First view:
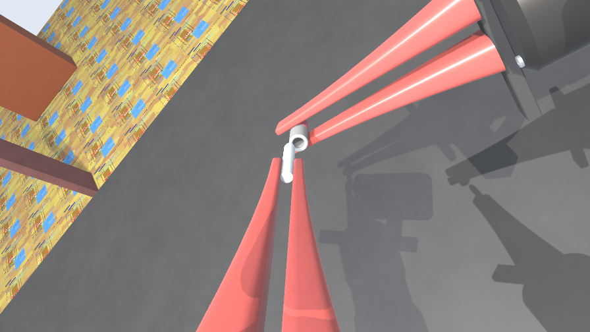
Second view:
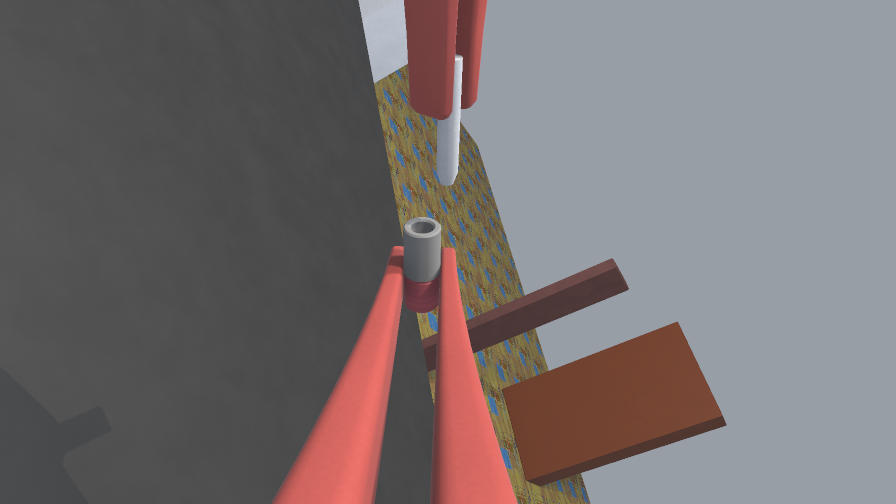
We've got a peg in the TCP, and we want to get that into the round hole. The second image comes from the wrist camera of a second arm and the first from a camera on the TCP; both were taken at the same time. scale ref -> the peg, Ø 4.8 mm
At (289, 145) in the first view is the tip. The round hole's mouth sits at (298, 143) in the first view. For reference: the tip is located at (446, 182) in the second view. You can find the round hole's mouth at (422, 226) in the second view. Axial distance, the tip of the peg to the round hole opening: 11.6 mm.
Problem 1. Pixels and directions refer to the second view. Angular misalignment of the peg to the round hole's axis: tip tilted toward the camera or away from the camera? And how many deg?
0 deg
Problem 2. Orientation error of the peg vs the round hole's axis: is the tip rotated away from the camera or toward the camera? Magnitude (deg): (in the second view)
0 deg
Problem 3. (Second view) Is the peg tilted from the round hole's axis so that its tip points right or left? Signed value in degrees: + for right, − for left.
0
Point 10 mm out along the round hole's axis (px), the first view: (298, 152)
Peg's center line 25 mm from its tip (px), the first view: (287, 173)
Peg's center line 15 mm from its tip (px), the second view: (448, 120)
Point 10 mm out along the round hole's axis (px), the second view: (422, 189)
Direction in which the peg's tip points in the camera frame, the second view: [-0.03, 0.82, 0.57]
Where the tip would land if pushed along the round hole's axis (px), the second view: (445, 225)
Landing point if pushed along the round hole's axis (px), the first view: (290, 135)
